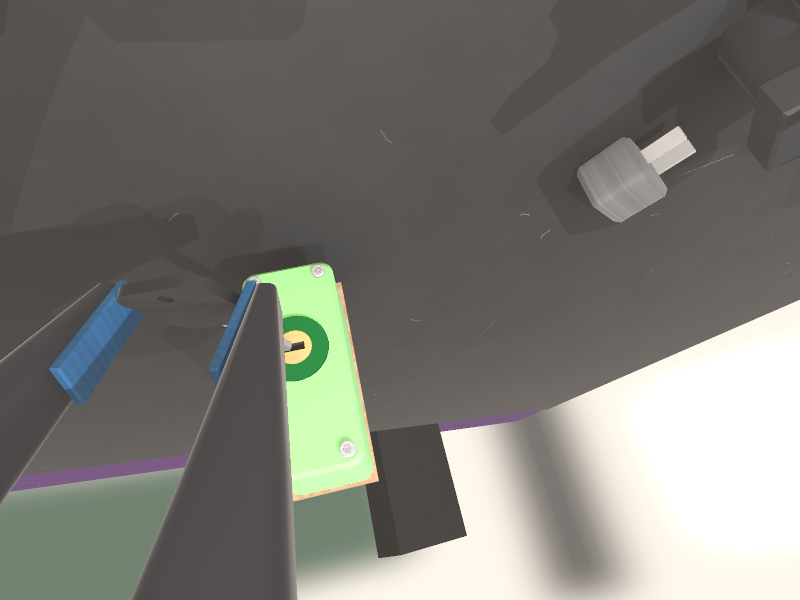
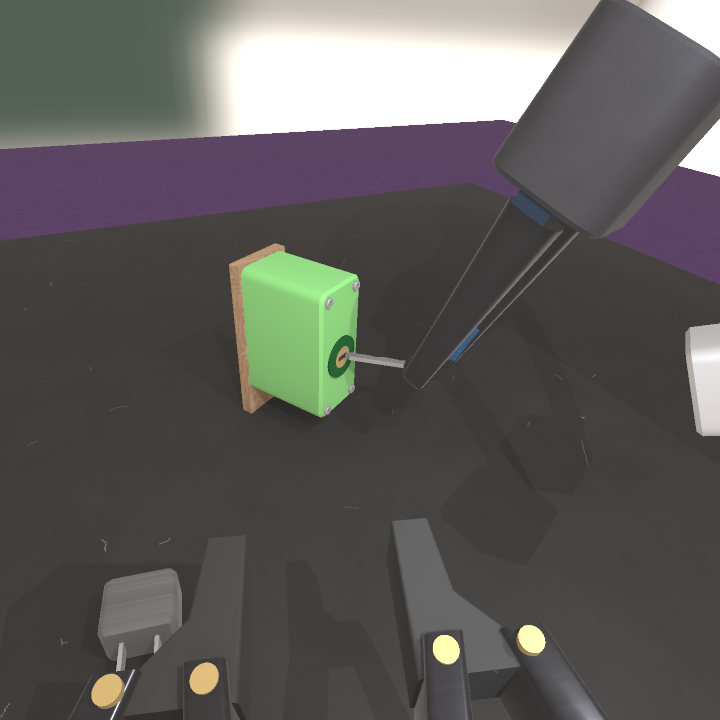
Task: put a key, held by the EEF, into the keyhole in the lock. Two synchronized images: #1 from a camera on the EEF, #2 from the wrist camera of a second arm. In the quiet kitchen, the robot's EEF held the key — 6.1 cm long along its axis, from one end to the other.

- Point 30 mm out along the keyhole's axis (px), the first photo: (272, 311)
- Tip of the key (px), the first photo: (287, 347)
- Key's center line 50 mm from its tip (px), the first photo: (184, 301)
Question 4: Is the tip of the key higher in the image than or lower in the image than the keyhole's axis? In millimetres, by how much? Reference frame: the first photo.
Lower, 0.6 mm
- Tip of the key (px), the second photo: (345, 355)
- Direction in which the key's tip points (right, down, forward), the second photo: [-0.97, -0.14, 0.17]
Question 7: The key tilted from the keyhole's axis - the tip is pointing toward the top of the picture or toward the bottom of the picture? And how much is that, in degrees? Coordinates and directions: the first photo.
Up, 5°
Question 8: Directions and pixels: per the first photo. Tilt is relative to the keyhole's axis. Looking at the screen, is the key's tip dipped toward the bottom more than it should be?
No
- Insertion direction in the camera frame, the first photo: [0.00, 0.45, 0.89]
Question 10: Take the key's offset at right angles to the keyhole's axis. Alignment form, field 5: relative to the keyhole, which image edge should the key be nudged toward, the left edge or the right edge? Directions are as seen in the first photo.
Right edge
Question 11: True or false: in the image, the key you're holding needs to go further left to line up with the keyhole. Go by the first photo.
False
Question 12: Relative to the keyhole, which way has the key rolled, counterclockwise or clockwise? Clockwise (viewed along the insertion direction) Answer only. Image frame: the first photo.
Clockwise
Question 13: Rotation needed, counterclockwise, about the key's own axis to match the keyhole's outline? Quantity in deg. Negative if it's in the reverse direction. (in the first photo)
+13
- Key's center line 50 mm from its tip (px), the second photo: (434, 368)
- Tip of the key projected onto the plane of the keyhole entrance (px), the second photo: (344, 354)
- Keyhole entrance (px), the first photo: (293, 347)
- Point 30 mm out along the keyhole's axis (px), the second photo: (388, 375)
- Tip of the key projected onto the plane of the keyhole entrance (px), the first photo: (287, 348)
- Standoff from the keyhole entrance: 0.6 mm
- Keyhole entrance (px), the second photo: (342, 356)
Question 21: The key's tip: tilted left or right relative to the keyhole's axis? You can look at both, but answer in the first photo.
Right
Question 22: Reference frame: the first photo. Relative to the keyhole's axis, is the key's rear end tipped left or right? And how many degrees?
Left, 18°
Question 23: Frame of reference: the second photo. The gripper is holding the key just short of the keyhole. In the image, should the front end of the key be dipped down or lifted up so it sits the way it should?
up
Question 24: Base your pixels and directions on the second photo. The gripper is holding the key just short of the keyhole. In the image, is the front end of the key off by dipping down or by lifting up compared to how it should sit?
down
